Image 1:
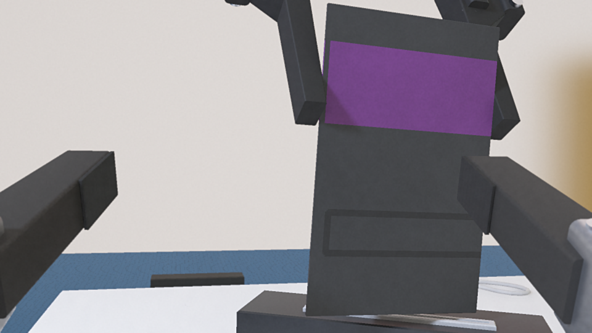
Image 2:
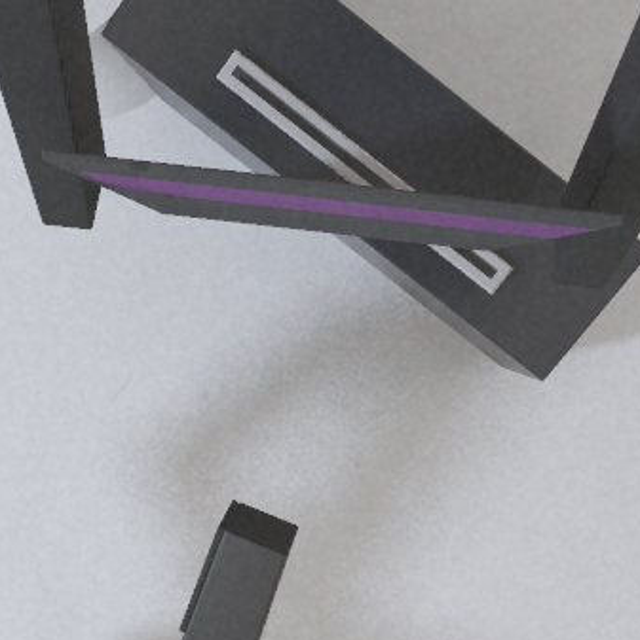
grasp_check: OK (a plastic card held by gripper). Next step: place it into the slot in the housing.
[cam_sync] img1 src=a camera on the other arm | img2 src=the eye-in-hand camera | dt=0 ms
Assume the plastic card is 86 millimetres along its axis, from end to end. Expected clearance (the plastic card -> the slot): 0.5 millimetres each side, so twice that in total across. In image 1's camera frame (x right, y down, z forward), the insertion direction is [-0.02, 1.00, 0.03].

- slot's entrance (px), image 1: x=395, y=313
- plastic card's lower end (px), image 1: x=394, y=314
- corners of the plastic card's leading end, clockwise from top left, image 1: x=309, y=315, x=470, y=312, x=472, y=313, x=310, y=316
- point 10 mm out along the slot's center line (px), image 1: x=396, y=281
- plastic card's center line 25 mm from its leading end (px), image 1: x=401, y=228
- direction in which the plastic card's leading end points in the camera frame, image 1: [-0.07, 1.00, 0.04]
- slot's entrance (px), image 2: x=365, y=172
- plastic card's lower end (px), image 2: x=323, y=229
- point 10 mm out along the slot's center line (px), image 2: x=365, y=164
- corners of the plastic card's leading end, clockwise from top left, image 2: x=171, y=209, x=478, y=244, x=478, y=250, x=170, y=215
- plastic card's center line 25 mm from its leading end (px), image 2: x=324, y=221
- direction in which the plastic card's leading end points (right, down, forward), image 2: [0.07, -0.23, 0.97]
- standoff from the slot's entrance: 3.1 mm
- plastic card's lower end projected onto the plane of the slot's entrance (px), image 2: x=324, y=231
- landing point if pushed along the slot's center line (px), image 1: x=394, y=324
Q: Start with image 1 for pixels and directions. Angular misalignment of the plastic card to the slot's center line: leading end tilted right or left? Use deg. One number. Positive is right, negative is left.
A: -2.8
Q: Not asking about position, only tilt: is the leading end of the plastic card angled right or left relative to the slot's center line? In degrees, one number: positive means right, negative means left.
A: -2.8
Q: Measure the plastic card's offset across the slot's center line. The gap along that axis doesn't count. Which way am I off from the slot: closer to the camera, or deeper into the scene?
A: Closer to the camera.
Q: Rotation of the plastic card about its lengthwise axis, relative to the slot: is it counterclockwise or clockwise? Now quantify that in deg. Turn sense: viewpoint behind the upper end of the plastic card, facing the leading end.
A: 30.6 deg counterclockwise
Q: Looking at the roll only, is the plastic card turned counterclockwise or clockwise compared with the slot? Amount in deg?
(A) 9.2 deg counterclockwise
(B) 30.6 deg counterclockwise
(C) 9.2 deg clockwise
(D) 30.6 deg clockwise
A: B
